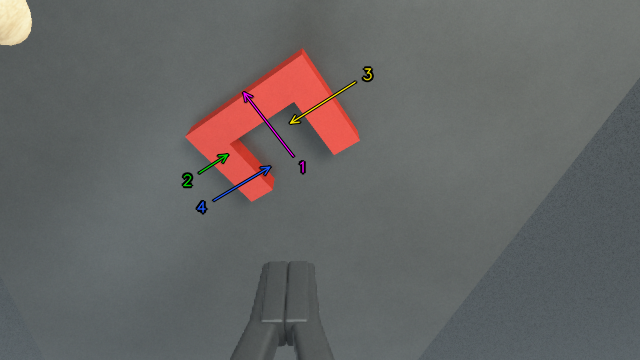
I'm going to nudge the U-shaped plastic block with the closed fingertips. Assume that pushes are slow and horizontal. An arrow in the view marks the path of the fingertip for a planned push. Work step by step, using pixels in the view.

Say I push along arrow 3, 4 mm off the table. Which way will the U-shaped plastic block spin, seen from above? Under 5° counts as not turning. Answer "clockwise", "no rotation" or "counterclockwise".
Center of mass: [268, 126]
Path: [355, 82] to [290, 123]
Looking along the push, its line passes 9 mm left of the center of mass.
Pushing on the left turns it clockwise.
Answer: clockwise
